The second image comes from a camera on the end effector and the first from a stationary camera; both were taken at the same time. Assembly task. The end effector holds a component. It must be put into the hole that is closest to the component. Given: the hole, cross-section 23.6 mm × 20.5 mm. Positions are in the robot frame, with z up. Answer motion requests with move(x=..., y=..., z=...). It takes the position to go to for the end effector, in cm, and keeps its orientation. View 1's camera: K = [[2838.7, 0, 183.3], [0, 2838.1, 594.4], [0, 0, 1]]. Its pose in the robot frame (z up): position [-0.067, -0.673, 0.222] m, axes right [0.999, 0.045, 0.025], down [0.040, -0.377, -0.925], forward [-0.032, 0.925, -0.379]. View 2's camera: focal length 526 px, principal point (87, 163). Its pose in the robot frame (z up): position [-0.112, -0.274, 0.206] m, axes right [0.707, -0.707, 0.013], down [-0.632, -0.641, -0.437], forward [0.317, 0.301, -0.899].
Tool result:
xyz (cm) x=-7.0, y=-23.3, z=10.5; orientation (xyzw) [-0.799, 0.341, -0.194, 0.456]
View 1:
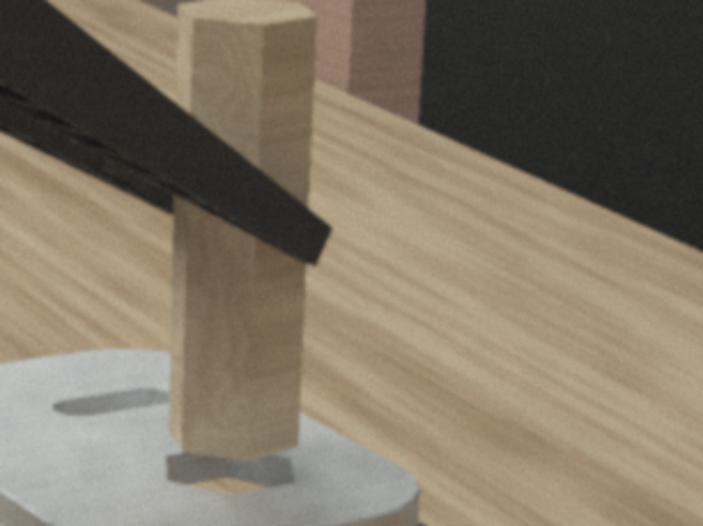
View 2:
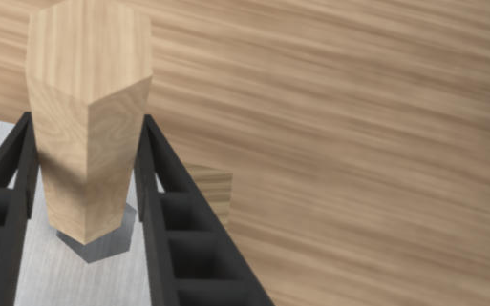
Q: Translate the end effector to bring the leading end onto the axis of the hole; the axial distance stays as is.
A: move(x=-7.0, y=-23.8, z=10.5)

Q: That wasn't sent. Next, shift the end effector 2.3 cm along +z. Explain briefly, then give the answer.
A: Now at x=-7.0, y=-23.3, z=10.5
Move by x=0.0, y=0.0, z=2.3
x: -7.0 + 0.0 = -7.0
y: -23.3 + 0.0 = -23.3
z: 10.5 + 2.3 = 12.8
Final answer: move(x=-7.0, y=-23.3, z=12.8)
